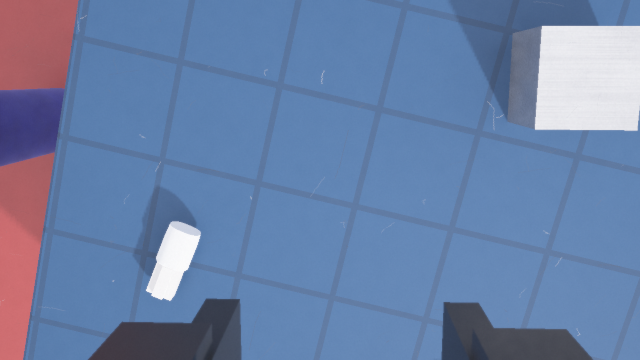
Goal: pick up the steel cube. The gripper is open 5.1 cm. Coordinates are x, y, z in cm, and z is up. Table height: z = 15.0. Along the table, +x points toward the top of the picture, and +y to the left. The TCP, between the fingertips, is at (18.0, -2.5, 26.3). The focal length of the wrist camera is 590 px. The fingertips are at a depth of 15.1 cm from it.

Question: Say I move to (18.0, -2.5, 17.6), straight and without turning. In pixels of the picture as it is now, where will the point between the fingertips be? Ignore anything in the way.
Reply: (341, 243)

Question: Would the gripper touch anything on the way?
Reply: No
